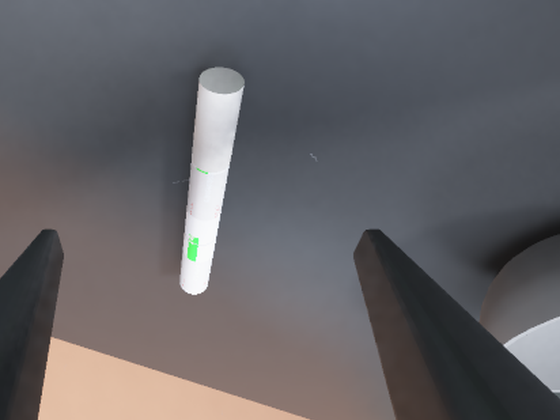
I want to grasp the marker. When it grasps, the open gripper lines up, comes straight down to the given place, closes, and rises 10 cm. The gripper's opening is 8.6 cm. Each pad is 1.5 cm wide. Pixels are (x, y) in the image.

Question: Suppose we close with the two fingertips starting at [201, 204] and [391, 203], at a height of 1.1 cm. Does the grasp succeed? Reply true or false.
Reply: false
